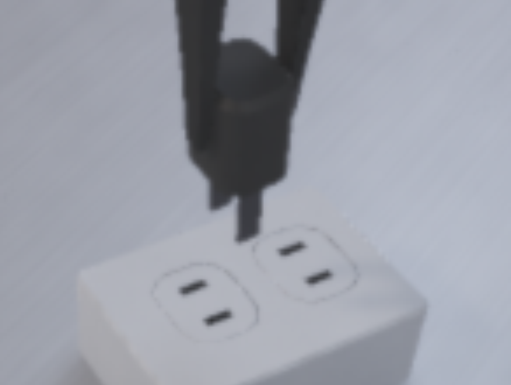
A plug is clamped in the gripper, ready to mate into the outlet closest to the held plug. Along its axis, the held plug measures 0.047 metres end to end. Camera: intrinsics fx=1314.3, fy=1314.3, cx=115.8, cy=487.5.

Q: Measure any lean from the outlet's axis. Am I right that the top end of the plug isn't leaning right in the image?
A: Yes
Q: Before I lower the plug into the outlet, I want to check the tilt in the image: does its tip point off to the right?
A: Yes
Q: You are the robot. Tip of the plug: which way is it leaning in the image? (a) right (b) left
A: a
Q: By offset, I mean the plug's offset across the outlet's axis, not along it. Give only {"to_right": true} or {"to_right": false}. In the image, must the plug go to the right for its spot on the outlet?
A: {"to_right": false}
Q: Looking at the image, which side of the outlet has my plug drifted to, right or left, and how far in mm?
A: Right, 5 mm
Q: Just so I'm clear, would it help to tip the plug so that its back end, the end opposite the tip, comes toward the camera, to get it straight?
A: No
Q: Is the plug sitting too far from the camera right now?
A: Yes
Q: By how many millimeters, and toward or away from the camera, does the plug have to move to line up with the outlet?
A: 4 mm toward the camera.
